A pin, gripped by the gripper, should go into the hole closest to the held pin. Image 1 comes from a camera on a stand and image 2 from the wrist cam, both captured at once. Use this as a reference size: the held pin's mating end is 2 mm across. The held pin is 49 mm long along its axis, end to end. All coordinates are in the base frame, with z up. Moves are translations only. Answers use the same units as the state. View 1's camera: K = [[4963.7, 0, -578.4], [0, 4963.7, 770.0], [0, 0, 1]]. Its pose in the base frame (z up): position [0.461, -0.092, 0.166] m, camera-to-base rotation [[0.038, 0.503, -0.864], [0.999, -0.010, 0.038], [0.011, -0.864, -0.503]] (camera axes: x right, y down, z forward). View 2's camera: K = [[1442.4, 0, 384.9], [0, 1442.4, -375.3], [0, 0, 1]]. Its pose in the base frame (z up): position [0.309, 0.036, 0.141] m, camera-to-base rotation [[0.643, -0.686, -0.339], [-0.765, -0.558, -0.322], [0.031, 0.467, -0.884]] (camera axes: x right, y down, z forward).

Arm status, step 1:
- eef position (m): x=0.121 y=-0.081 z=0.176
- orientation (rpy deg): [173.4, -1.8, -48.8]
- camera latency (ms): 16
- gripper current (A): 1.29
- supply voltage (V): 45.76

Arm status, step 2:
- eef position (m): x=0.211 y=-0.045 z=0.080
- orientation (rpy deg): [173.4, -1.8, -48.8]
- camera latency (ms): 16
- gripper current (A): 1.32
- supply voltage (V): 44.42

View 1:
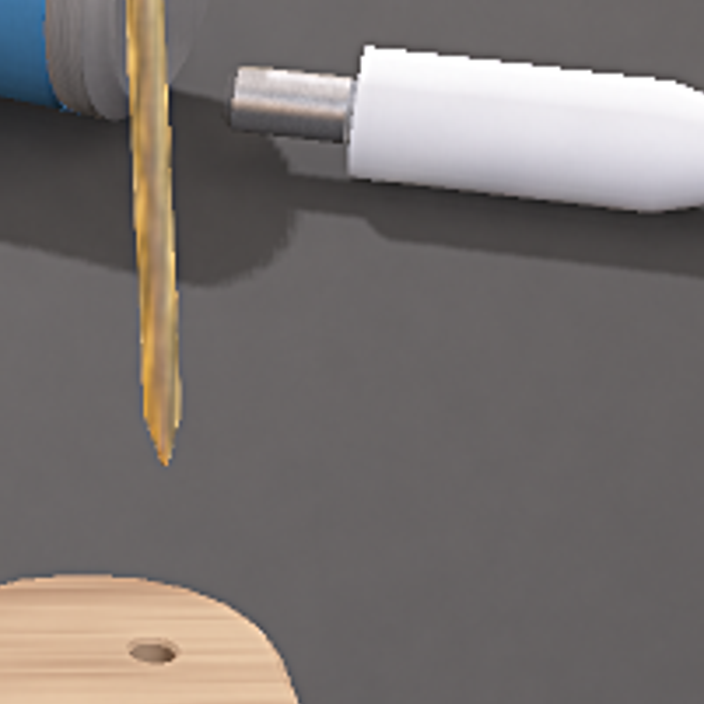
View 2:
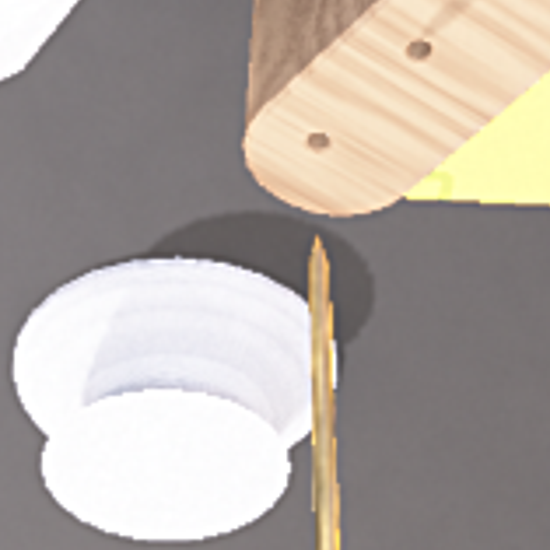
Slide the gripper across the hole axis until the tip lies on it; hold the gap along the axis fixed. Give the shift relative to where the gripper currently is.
x=0.000 y=0.000 z=0.000
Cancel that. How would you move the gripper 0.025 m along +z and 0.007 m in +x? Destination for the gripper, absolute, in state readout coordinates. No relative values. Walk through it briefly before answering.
Now at x=0.211 y=-0.045 z=0.080
Move by x=0.007 y=0.000 z=0.025
x: 0.211 + 0.007 = 0.218
y: -0.045 + 0.000 = -0.045
z: 0.080 + 0.025 = 0.105
So: x=0.218 y=-0.045 z=0.105
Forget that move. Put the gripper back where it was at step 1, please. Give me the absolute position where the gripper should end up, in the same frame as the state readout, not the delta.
x=0.121 y=-0.081 z=0.176
